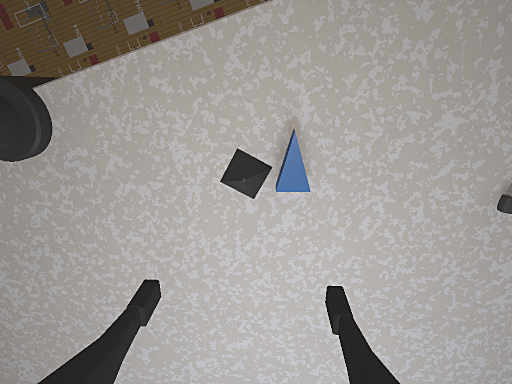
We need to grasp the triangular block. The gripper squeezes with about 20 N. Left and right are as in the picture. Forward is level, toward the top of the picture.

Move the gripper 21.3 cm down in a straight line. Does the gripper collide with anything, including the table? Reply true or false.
true
